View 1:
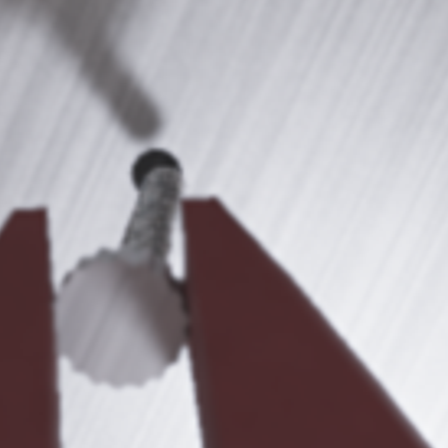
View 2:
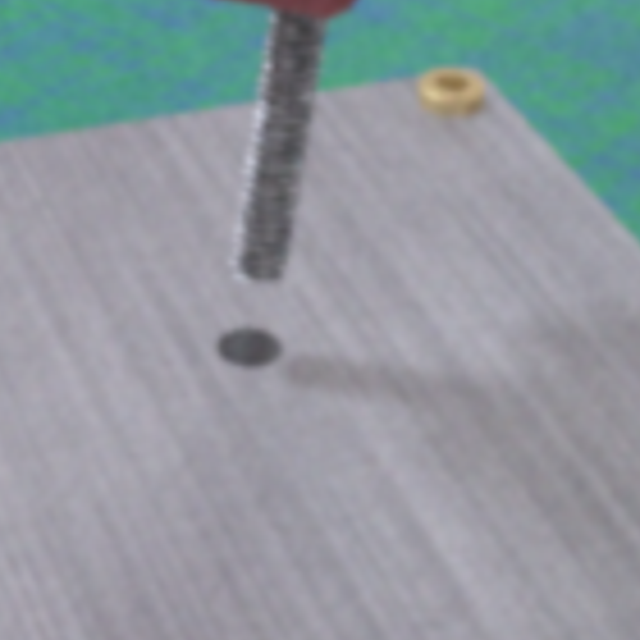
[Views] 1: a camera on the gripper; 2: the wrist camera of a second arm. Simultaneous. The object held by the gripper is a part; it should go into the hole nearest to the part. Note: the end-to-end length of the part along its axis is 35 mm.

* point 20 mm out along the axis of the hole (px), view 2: (260, 154)
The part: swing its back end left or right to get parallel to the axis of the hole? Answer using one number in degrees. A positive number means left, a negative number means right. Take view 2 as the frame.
+5
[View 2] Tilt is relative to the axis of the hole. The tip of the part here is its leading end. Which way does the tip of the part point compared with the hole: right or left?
Left
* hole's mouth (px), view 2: (249, 347)
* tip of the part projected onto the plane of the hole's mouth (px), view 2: (252, 353)
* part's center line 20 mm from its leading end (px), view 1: (141, 259)
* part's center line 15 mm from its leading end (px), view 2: (283, 113)
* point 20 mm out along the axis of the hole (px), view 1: (168, 232)
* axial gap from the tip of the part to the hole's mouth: 8.4 mm
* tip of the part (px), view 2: (257, 274)
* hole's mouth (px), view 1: (156, 173)
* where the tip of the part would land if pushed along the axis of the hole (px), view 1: (160, 166)
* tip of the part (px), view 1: (165, 189)
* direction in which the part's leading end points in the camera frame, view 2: [-0.11, 0.91, 0.40]
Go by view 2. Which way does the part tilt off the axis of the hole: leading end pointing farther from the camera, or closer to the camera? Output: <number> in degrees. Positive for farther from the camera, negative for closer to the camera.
-9
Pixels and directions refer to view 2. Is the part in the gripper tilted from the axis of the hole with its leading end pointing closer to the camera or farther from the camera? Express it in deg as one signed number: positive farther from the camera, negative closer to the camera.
-9
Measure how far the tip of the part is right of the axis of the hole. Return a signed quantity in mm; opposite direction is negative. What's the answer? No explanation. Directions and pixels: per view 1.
+0.6
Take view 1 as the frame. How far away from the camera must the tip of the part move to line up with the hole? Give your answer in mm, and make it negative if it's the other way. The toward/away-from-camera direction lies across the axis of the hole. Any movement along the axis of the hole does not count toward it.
+0.7
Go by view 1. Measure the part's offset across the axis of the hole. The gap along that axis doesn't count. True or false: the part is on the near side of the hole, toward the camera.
True
